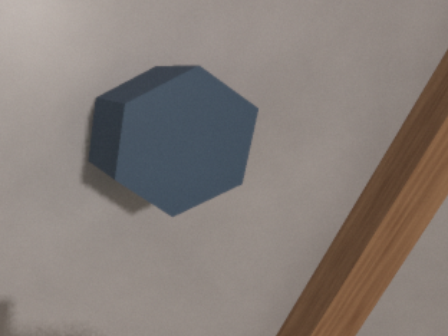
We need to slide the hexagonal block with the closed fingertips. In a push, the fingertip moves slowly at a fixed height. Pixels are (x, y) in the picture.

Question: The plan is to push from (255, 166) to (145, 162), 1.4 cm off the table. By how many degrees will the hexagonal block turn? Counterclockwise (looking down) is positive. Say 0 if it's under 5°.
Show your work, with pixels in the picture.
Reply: In the picture, it goes mostly left.
The center of mass is at (163, 137). Projected to the push's height, it's at (158, 136).
The push's line passes below the center of mass.
Pushing left, below the center of mass, turns it clockwise.
Answer: -40
